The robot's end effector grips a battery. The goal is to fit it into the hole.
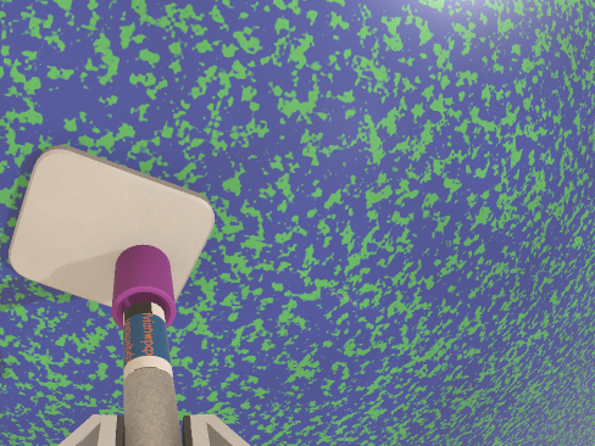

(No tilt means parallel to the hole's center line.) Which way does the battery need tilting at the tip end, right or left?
Right
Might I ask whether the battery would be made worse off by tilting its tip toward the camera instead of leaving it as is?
Yes
